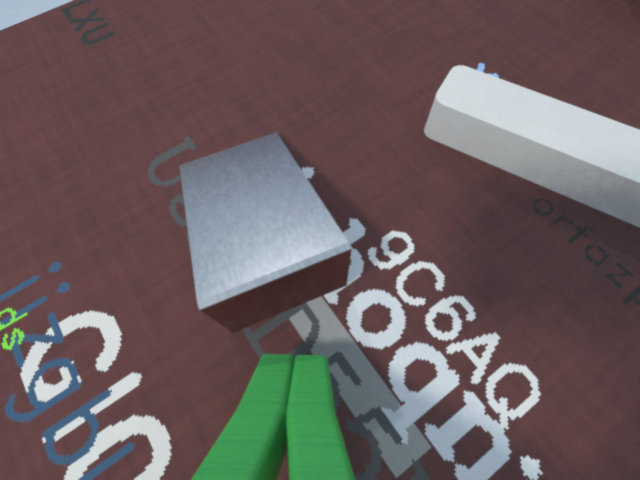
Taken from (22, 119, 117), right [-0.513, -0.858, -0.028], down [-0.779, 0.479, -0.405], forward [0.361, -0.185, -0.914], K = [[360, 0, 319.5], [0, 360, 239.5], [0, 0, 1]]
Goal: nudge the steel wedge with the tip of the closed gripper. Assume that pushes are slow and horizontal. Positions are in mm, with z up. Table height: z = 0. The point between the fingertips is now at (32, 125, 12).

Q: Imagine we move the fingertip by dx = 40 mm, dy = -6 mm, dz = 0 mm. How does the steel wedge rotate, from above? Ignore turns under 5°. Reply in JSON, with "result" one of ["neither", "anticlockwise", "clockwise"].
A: {"result": "clockwise"}

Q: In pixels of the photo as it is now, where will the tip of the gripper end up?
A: (250, 251)

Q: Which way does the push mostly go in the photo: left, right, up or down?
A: up

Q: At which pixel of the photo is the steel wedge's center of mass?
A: (260, 231)

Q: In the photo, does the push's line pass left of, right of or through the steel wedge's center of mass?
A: Left of it
